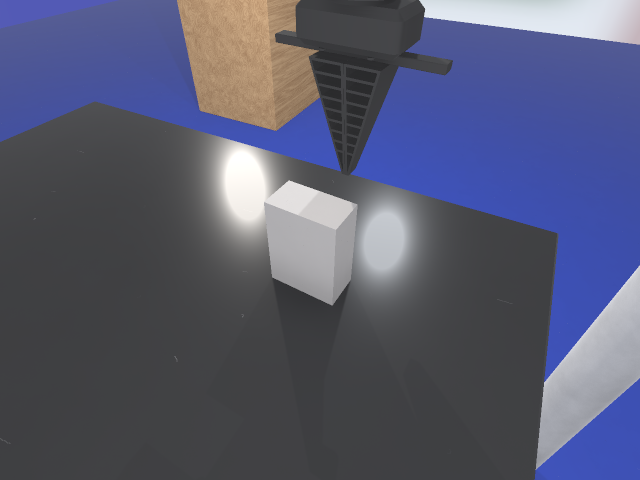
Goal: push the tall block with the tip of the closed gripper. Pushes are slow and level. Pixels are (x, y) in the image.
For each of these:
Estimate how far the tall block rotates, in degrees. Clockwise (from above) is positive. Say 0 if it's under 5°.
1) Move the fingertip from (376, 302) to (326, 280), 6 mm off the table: 0
